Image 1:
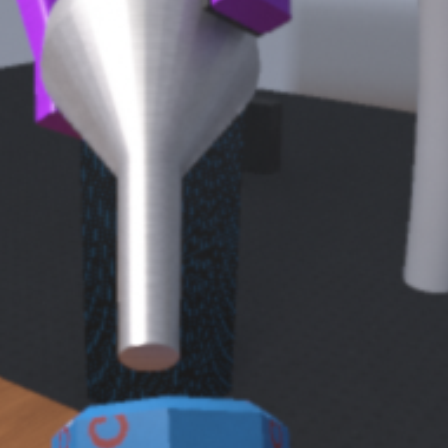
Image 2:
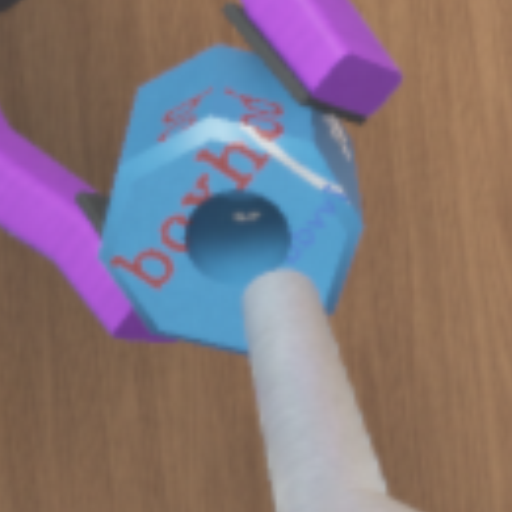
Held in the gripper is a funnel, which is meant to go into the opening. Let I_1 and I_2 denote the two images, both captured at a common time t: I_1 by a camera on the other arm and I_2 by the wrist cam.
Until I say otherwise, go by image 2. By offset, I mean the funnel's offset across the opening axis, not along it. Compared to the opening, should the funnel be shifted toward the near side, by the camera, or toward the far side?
Toward the near side, 3.0 mm.
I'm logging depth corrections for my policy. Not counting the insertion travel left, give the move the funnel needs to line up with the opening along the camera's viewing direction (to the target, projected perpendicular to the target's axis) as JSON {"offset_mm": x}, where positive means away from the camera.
{"offset_mm": -3.0}
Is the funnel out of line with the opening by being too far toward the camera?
No
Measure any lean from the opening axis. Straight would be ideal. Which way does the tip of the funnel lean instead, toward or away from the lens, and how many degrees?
Toward the lens, 8°
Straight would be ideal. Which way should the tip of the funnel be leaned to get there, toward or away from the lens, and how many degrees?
Away from the lens, 8°
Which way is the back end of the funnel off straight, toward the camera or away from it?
Away from the camera, by 8°.
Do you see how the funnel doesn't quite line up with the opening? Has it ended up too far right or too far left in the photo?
It's ended up too far right.
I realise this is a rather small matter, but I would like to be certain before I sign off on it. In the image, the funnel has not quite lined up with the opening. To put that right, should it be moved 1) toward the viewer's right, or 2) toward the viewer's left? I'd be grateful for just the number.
2
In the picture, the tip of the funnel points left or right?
left
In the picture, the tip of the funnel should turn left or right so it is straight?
right
